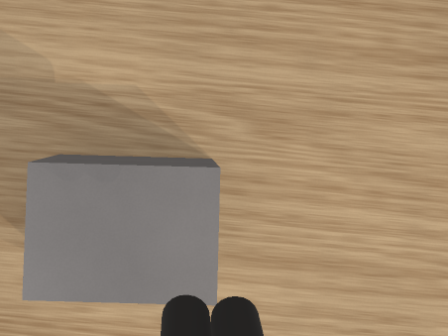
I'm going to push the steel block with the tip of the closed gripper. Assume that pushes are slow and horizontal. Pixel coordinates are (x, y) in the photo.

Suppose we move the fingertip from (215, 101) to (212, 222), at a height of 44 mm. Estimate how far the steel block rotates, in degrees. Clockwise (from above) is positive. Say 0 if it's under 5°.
35
